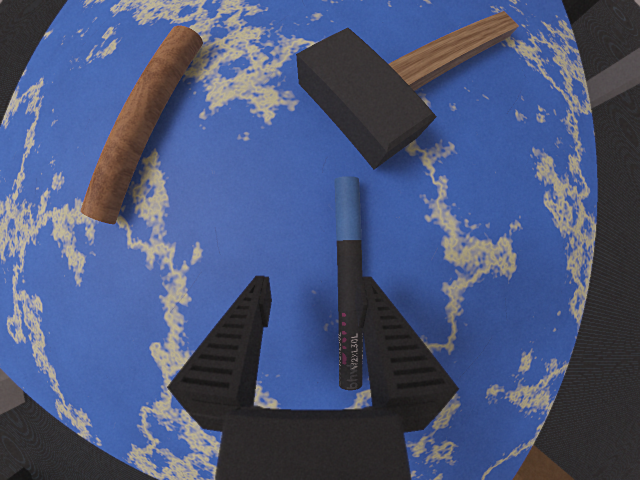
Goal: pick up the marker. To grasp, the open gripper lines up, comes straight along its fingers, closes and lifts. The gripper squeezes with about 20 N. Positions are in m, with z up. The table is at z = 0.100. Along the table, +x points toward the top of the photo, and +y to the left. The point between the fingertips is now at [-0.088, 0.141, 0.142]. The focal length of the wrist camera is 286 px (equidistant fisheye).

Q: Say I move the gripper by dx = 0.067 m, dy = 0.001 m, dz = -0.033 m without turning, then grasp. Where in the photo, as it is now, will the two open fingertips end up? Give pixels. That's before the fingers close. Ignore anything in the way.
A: [277, 177] and [346, 178]

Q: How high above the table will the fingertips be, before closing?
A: 0.009 m

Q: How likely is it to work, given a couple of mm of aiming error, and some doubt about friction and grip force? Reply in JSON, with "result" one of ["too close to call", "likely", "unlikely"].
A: {"result": "unlikely"}

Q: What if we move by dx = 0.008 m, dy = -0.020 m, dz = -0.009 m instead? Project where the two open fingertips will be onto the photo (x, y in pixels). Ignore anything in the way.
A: [308, 272] and [388, 272]
